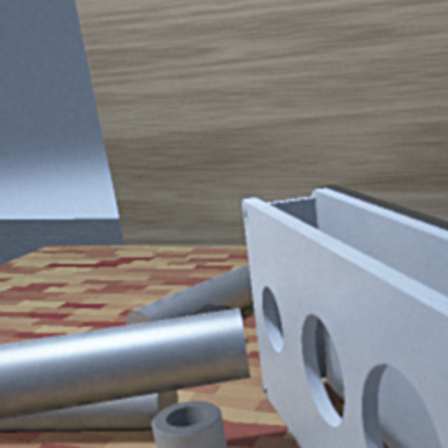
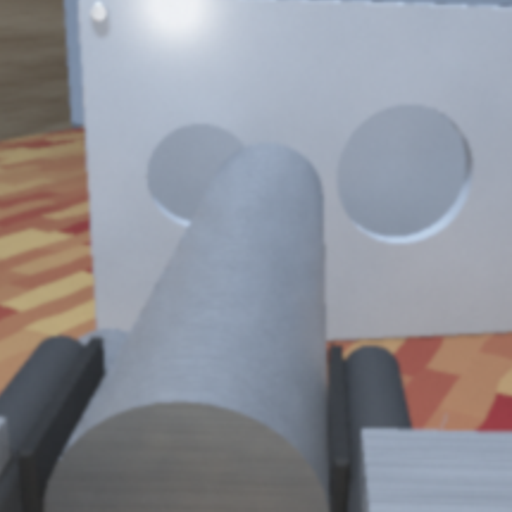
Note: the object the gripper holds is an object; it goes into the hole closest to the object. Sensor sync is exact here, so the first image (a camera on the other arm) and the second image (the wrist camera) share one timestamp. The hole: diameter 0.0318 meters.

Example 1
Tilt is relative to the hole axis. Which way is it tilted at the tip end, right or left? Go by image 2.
right
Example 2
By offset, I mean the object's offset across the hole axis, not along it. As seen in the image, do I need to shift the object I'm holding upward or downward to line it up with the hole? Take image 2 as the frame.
upward
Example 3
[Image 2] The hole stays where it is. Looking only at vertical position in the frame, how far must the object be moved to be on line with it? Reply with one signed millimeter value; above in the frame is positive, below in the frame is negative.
+2.5 mm
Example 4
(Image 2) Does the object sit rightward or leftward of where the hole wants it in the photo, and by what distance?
Rightward, 17.7 mm
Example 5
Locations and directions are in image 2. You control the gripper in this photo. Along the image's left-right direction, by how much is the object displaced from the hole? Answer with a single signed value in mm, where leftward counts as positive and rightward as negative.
-17.7 mm
